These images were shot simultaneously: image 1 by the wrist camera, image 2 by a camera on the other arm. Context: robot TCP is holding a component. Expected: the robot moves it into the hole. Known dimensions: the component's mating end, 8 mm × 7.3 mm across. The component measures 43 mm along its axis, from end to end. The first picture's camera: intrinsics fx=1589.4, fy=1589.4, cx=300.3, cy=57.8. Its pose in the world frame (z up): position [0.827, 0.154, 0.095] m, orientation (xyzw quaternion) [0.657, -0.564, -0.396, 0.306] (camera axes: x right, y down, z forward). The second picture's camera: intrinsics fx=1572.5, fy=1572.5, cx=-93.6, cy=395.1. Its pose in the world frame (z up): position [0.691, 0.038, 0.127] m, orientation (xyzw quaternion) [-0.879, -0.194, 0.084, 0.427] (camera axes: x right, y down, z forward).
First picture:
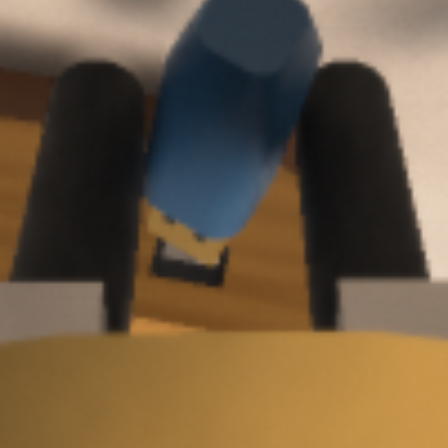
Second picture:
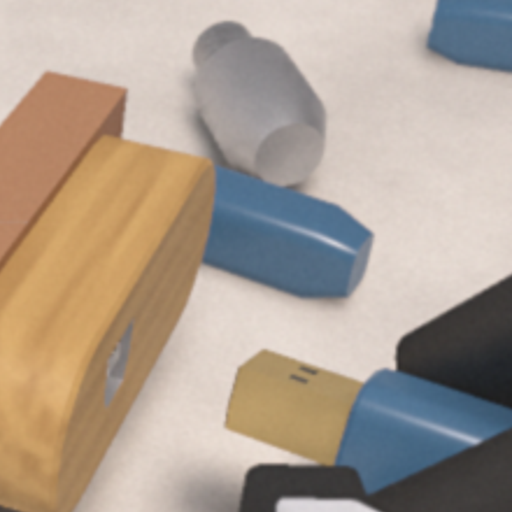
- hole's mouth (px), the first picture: [192, 250]
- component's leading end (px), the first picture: [196, 222]
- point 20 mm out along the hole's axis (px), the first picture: [190, 174]
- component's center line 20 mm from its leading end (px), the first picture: [219, 141]
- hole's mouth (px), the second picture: [117, 366]
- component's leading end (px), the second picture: [240, 389]
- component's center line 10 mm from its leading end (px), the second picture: [334, 422]
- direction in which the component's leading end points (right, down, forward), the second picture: [-0.85, -0.33, 0.40]
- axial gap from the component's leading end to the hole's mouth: 13.4 mm
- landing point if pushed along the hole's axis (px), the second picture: [117, 355]
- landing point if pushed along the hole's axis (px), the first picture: [197, 270]
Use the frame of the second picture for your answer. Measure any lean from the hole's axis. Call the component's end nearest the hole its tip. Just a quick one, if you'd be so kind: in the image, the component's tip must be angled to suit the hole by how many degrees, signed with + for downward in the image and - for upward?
+4°
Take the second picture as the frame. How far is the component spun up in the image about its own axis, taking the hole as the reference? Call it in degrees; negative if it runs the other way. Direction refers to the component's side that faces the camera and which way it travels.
18
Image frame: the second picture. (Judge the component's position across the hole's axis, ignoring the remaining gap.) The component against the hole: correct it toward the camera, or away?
away
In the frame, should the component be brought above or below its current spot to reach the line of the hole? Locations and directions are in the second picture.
Below
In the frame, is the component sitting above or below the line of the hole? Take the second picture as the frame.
Above
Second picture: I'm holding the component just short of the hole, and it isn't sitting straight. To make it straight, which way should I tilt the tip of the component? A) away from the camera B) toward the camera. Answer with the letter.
B
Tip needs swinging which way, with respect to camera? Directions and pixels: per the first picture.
Toward the camera.
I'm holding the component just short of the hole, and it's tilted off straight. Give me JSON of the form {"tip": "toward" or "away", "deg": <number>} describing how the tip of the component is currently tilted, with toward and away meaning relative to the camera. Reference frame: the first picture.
{"tip": "away", "deg": 2}
